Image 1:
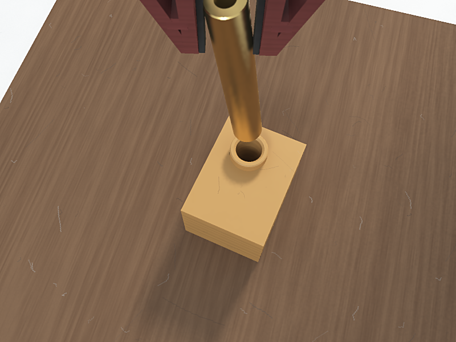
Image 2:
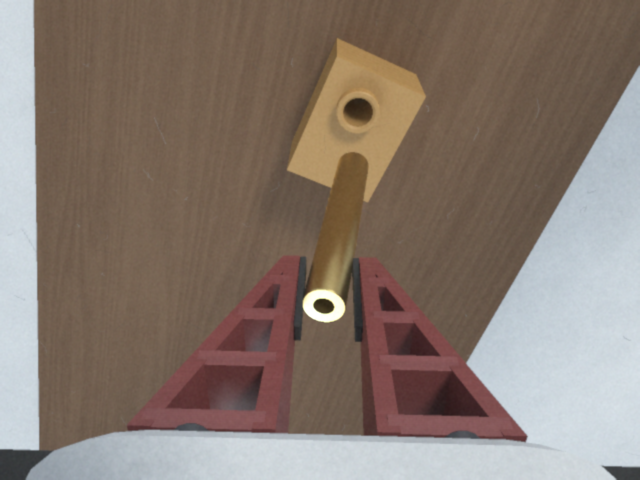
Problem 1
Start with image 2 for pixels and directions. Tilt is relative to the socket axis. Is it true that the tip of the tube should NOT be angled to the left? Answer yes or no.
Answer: no
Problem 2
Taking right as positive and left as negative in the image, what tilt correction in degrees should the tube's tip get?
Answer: -7.5°
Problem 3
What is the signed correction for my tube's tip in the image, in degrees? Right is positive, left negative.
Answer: -7.5°
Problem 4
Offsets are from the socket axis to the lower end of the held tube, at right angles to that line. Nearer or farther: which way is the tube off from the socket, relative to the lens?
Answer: Farther
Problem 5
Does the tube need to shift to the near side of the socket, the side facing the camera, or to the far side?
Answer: near
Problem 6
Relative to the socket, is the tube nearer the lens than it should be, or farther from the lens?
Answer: Farther
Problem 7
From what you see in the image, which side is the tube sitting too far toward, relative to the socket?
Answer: The left
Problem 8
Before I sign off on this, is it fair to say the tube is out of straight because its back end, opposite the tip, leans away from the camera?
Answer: Yes
